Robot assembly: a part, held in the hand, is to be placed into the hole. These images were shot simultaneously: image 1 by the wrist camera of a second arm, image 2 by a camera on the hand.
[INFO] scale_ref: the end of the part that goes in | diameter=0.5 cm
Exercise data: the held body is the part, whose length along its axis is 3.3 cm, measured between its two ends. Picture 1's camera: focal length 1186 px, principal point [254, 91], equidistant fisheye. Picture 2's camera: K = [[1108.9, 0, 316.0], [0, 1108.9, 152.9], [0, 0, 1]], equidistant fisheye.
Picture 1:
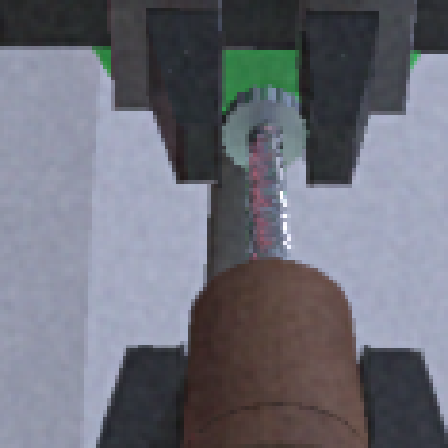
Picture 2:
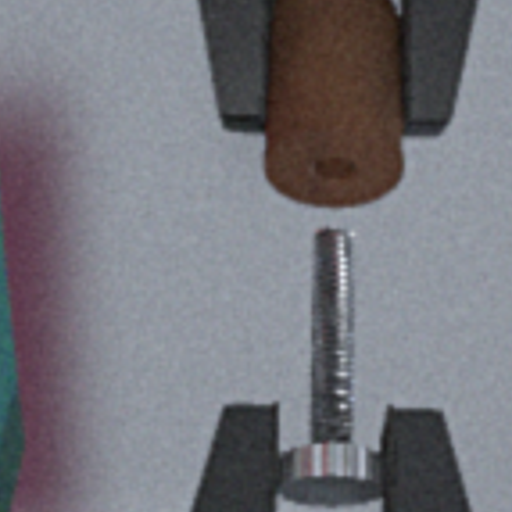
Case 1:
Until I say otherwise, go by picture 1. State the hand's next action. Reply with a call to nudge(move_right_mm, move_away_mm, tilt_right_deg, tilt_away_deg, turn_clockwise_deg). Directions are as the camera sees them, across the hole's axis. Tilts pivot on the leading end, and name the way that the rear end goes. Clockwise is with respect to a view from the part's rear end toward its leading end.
nudge(0.0, 0.0, 0, 0, 0)
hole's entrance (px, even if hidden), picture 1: [270, 323]
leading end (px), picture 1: [269, 269]
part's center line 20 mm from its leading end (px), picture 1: [266, 173]
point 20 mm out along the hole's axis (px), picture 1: [267, 216]
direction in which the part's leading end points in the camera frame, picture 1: [0.01, 0.50, -0.87]
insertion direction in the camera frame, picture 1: [0.01, 0.50, -0.87]
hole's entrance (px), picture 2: [333, 170]
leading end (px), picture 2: [333, 235]
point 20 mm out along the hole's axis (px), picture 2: [332, 311]
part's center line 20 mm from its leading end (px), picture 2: [331, 386]
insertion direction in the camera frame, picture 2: [0.02, -0.82, 0.58]
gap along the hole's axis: 9.5 mm
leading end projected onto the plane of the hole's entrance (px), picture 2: [333, 170]
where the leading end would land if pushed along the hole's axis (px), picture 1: [271, 323]
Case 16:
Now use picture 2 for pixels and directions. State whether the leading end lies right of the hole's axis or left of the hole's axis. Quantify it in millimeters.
0.0 mm
